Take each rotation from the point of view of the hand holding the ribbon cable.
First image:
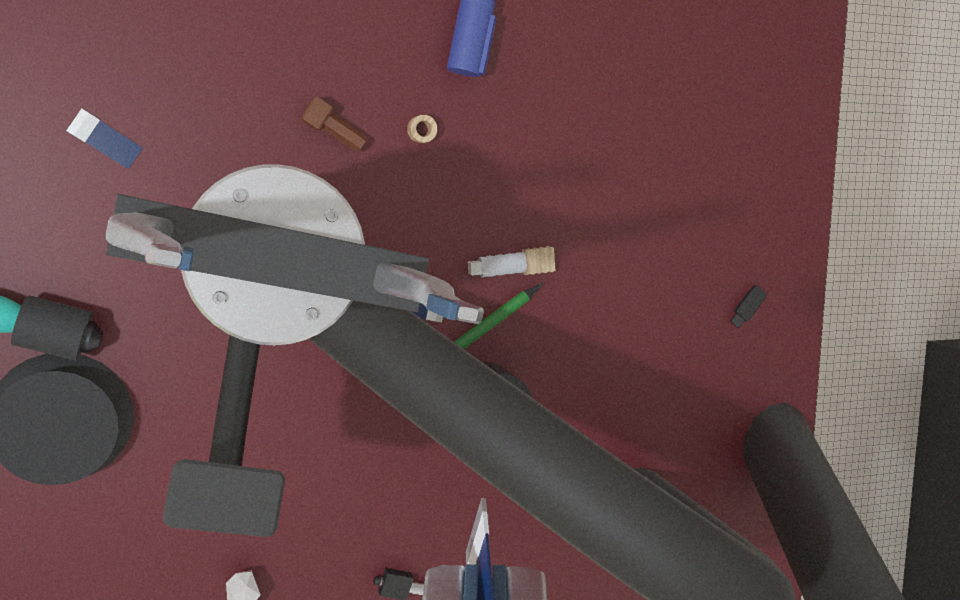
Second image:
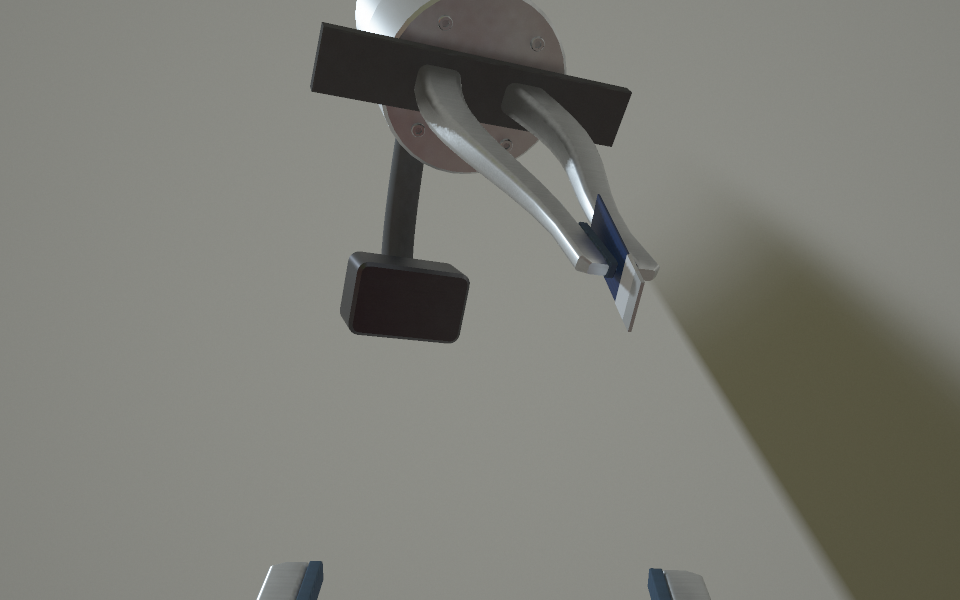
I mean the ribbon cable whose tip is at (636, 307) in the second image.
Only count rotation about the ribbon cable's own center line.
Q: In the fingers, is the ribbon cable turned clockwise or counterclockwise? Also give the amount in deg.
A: clockwise, 13 degrees
